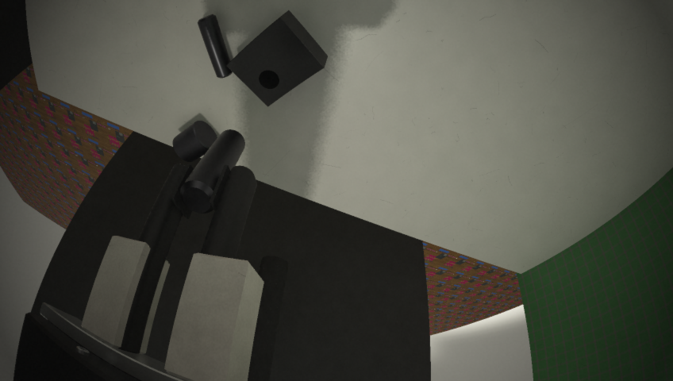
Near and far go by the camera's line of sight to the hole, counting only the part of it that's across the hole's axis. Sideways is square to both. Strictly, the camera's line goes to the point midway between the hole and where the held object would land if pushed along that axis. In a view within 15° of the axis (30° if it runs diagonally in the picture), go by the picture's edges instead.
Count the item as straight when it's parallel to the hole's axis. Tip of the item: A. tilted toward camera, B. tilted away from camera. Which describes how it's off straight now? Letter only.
B
